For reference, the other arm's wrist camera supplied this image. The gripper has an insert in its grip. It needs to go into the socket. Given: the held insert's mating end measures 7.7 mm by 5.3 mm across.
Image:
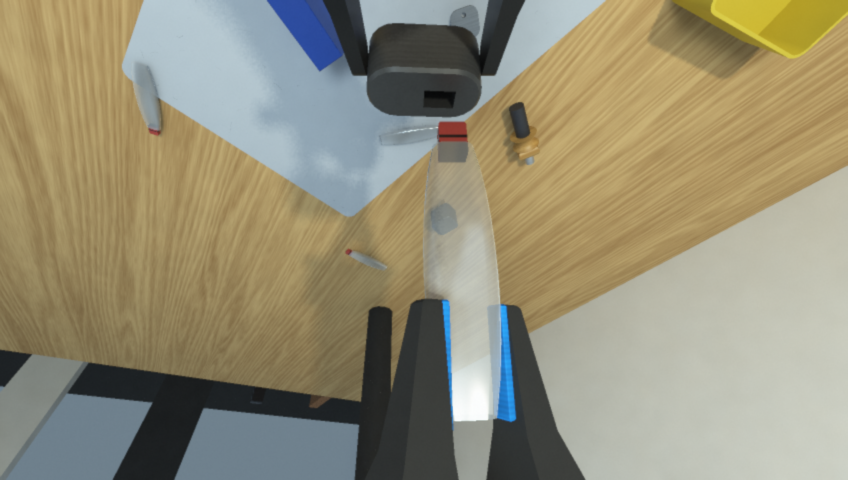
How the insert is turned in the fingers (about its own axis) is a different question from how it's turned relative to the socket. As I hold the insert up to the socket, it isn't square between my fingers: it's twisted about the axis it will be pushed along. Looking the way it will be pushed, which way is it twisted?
Counterclockwise
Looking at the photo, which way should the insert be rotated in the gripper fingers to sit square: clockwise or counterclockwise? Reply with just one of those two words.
clockwise
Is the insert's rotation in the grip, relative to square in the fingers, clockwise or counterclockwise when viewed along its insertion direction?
Counterclockwise
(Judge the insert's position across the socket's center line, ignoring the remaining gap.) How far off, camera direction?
3.1 mm too far from the camera.
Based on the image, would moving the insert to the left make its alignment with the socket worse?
No
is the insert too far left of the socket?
no
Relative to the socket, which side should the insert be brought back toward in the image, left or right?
Left
